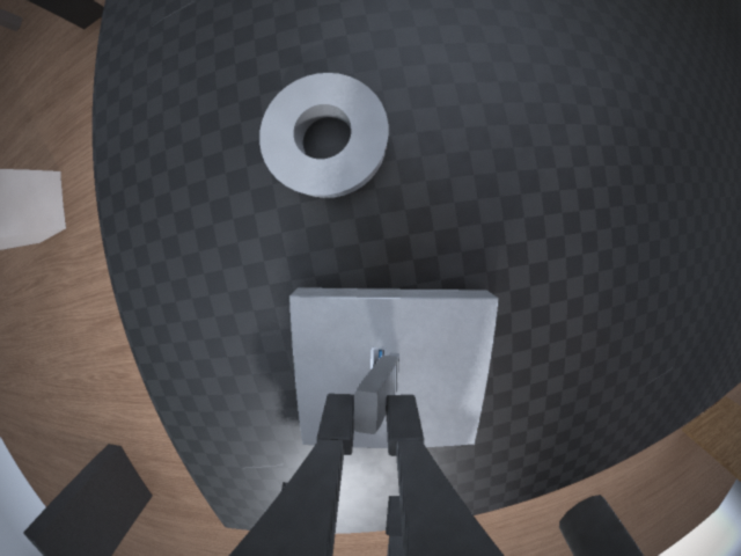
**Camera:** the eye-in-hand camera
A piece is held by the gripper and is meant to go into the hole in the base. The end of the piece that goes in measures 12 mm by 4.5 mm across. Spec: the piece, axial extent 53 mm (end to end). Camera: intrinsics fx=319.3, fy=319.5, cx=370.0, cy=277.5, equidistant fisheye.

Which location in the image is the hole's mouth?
(378, 361)
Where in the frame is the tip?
(394, 365)
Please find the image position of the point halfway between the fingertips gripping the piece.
(371, 402)
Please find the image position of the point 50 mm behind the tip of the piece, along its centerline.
(367, 409)
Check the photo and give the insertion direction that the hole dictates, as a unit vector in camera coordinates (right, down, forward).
[0.01, -0.19, 0.98]
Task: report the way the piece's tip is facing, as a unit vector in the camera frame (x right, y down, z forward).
[0.24, -0.03, 0.97]
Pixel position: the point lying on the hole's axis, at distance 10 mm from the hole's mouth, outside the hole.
(378, 371)
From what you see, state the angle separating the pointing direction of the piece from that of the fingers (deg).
16°
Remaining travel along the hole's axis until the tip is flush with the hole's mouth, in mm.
3 mm
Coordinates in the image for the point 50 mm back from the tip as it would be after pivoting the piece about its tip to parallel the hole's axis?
(402, 431)
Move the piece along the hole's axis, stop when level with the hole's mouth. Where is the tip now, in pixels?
(393, 362)
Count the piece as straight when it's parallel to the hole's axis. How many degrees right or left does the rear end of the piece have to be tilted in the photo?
12° right.
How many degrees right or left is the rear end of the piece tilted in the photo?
12° left.
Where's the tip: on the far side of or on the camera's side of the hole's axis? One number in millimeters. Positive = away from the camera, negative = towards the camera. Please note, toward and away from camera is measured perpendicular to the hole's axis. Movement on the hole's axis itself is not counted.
1
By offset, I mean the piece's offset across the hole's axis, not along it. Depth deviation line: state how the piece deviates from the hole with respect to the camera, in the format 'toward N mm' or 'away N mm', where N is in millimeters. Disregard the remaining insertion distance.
away 1 mm
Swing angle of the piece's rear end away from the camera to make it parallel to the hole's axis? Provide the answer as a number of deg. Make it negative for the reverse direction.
11
